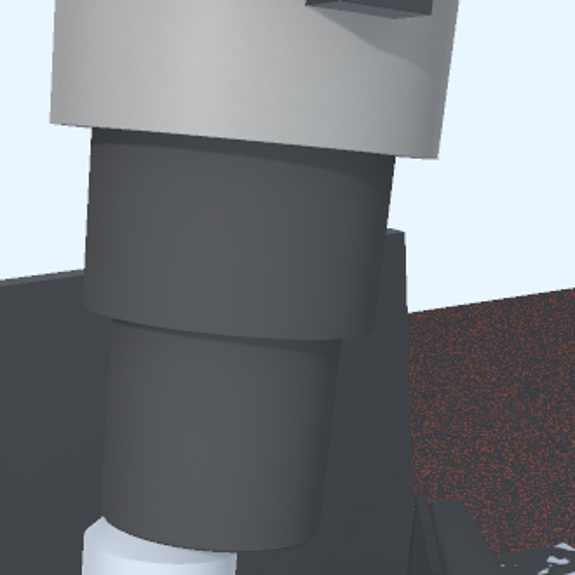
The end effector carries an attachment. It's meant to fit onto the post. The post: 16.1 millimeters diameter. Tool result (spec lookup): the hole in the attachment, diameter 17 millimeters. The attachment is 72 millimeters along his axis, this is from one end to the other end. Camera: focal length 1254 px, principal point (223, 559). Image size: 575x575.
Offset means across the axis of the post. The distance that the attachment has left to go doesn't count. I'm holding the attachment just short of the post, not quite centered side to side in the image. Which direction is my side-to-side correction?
Leftward.
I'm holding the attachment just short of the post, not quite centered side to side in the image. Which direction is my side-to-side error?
Rightward.
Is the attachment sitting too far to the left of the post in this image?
No
